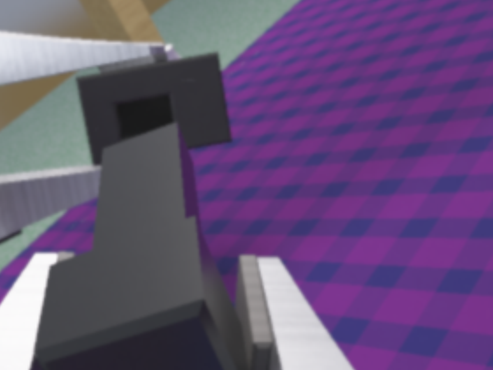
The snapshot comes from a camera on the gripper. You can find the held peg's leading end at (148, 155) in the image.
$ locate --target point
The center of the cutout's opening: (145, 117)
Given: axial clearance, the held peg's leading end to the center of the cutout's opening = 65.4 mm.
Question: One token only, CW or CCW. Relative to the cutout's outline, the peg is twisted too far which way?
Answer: CCW
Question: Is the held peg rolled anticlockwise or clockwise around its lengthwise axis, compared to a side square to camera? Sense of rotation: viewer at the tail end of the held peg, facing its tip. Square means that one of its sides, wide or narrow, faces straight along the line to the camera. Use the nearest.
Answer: Anticlockwise
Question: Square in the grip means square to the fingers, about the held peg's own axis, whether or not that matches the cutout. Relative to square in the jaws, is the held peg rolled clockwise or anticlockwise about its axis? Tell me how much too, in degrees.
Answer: 22° anticlockwise
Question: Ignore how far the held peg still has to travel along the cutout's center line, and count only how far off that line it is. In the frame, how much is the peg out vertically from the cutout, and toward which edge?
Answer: 2.7 mm, toward the bottom edge
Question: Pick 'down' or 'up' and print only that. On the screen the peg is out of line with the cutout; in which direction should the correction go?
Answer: up
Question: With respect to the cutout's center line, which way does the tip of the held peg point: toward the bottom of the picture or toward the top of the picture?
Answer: Up
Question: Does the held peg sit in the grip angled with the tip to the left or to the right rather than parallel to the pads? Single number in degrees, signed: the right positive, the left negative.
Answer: -1
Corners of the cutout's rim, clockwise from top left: (114, 104), (169, 94), (175, 129), (121, 139)
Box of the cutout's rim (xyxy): [114, 94, 175, 139]
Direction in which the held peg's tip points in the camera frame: [-0.01, -0.53, 0.85]
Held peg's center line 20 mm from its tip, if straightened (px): (148, 171)
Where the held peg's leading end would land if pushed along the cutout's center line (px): (147, 127)
